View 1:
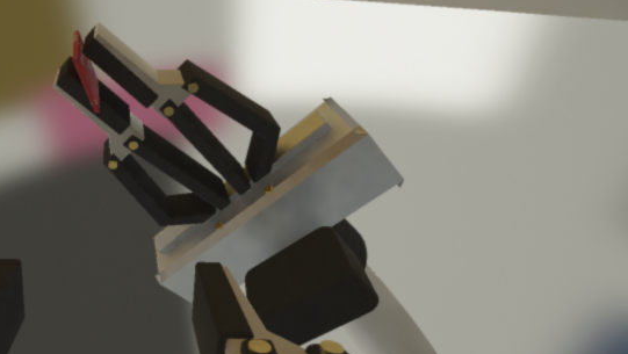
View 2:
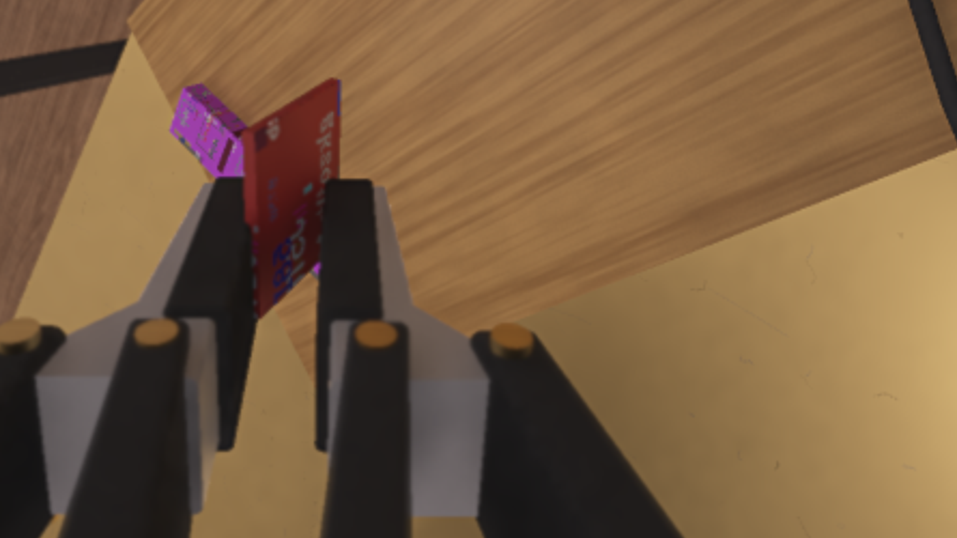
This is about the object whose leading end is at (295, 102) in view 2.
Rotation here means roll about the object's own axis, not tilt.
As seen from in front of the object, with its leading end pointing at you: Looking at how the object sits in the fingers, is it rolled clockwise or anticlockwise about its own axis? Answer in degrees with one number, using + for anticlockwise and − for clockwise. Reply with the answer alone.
-30
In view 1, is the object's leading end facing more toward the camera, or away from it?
toward
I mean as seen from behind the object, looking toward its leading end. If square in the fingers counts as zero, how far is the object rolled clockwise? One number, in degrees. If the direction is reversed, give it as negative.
-30
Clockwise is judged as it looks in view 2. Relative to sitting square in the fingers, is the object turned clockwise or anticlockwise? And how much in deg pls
30° clockwise
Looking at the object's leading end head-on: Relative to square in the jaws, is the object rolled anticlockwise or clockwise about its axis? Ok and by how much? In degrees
30° clockwise
